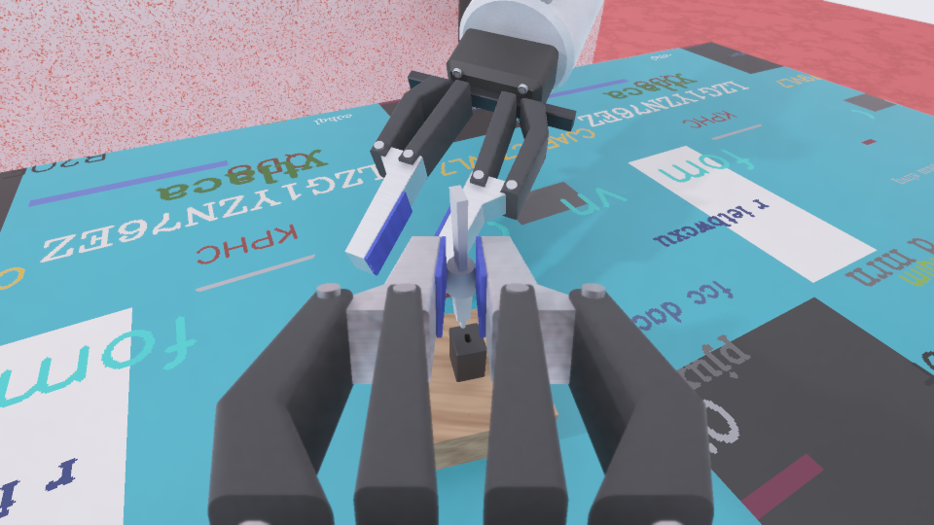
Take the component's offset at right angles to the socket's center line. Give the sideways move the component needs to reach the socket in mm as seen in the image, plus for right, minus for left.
+2.0 mm
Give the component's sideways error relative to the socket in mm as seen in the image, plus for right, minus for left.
-2.0 mm
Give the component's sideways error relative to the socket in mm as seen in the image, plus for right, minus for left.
-2.0 mm
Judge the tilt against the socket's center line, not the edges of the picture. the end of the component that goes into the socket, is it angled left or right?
right
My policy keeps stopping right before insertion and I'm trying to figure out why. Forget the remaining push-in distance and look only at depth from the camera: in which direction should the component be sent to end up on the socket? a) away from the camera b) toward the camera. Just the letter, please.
b
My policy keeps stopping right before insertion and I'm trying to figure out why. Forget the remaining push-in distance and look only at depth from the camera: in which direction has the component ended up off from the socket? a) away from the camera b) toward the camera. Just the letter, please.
a
